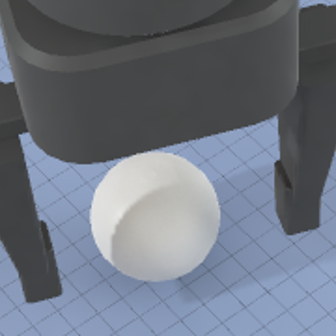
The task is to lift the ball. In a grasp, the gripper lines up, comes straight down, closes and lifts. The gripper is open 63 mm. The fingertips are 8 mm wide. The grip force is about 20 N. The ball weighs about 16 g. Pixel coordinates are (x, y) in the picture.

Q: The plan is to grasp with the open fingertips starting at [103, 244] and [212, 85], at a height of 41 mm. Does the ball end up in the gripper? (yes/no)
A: no
